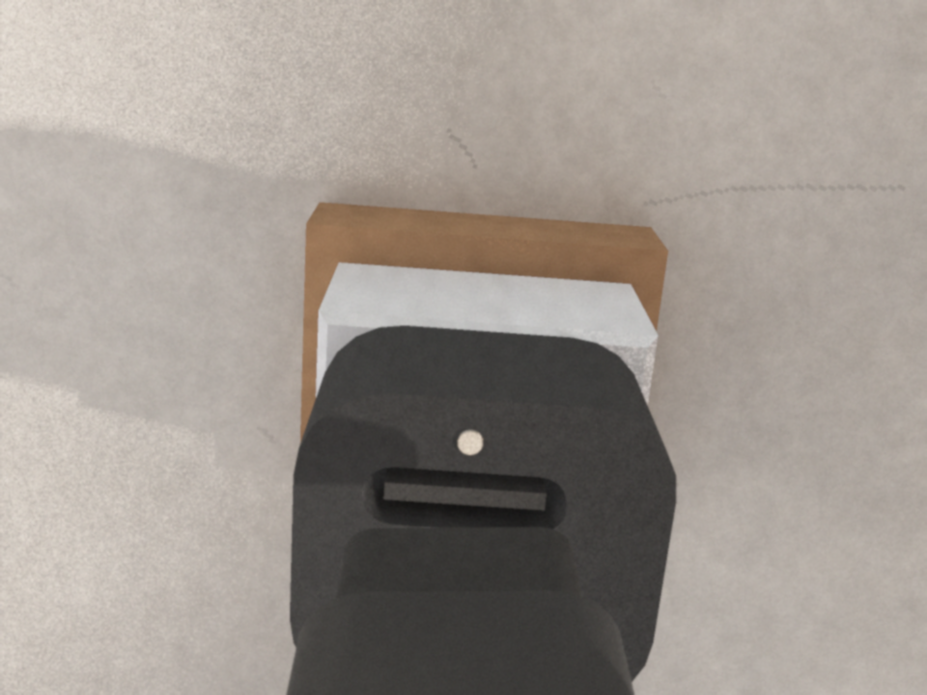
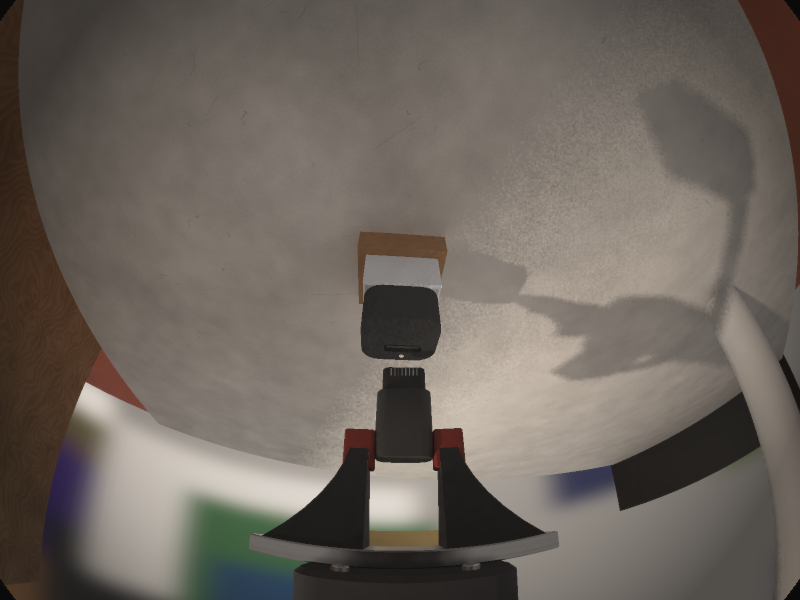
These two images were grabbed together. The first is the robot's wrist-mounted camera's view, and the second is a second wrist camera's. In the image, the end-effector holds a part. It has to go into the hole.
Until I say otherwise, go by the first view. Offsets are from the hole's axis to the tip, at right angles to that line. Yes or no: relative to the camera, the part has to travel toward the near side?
No
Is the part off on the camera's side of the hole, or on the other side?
the camera's side
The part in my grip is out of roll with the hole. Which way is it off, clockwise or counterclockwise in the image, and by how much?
Counterclockwise, by 4°.
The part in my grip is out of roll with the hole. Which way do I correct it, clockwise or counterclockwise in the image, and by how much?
Clockwise, by 4°.
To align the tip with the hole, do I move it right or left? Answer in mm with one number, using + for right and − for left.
0.5
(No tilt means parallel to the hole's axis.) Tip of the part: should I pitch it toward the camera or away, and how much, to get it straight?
Away, 2°
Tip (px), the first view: (458, 555)
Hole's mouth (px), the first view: (465, 501)
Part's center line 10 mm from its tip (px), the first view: (459, 643)
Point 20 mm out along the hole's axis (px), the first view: (465, 648)
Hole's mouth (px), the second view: (402, 348)
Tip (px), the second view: (403, 370)
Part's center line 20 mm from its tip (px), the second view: (403, 414)
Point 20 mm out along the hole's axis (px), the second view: (402, 391)
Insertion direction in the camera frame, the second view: [0.00, -0.73, 0.68]
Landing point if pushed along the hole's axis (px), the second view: (403, 349)
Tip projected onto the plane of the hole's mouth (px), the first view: (459, 491)
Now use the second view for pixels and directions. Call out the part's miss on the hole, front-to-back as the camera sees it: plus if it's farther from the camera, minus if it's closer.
+0.9 mm
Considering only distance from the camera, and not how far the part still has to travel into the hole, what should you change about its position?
Move it closer to the camera
